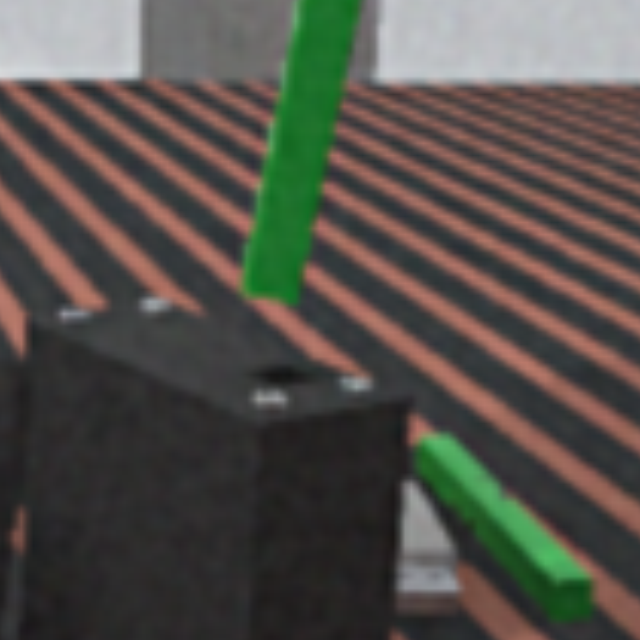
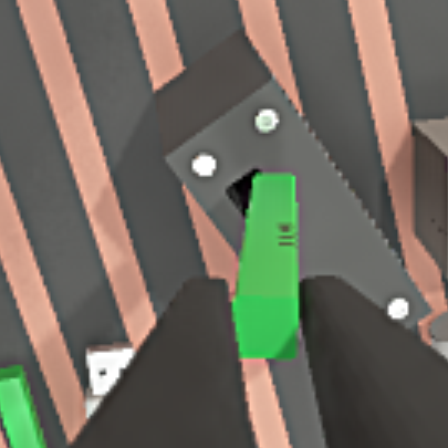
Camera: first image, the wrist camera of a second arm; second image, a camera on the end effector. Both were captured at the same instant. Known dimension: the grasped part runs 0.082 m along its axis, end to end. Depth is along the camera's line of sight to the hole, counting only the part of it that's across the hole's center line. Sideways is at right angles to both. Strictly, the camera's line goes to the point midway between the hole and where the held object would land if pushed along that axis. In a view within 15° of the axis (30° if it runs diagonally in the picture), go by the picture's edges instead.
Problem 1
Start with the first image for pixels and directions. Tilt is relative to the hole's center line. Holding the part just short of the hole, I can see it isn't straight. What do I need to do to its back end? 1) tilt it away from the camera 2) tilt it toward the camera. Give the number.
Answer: 1
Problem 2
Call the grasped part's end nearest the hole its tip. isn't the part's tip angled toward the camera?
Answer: no
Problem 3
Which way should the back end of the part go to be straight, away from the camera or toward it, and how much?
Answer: Away from the camera, 5 degrees.
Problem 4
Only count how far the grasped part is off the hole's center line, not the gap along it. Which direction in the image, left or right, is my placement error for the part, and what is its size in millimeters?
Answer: Left, 2.5 mm
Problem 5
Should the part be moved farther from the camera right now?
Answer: Yes
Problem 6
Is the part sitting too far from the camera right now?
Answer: No
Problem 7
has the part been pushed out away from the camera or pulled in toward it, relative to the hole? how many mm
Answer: pulled in toward the camera, 3.5 mm
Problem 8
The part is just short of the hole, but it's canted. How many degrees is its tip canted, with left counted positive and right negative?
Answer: +8°
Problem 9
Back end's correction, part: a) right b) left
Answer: b
